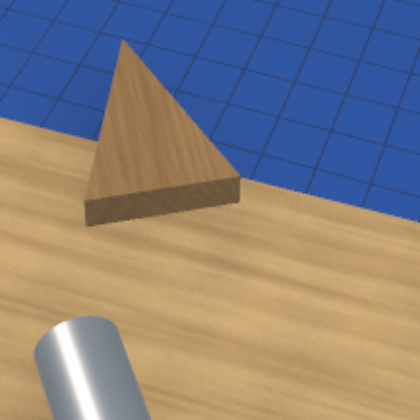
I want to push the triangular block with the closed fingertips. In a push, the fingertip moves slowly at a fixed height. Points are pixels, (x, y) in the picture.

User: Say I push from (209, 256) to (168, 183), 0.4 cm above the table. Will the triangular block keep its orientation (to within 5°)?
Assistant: Yes

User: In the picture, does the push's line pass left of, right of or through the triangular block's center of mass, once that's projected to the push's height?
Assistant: Through it
